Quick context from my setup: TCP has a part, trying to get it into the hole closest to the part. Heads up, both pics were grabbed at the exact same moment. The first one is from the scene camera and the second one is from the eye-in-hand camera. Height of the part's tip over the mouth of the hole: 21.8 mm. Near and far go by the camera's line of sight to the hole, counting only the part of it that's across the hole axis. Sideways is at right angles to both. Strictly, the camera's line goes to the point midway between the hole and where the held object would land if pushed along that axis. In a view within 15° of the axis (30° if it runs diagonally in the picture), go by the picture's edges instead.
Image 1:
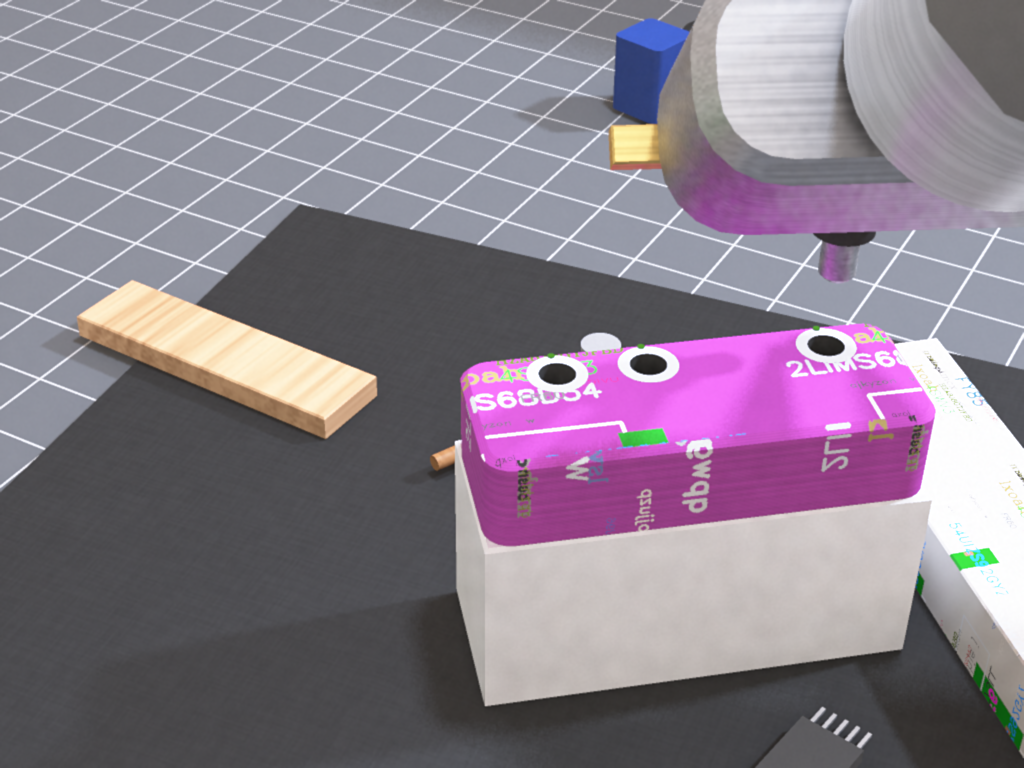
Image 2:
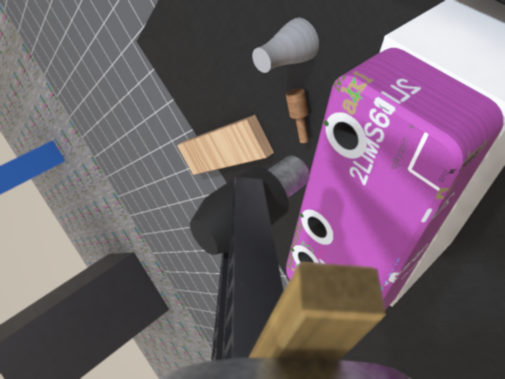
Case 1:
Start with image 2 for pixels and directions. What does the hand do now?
It's lined up and straight, so guide it straight in.
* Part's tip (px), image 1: (836, 276)
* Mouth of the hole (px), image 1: (826, 345)
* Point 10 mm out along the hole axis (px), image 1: (830, 314)
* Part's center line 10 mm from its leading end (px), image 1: (841, 243)
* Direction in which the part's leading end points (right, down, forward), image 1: [-0.01, 0.81, 0.59]
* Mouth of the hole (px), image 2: (345, 135)
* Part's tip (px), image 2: (299, 168)
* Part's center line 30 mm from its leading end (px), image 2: (224, 221)
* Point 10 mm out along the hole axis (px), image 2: (325, 150)
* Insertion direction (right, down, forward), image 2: [0.71, -0.49, 0.51]
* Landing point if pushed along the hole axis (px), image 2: (345, 135)
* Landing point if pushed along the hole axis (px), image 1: (826, 345)
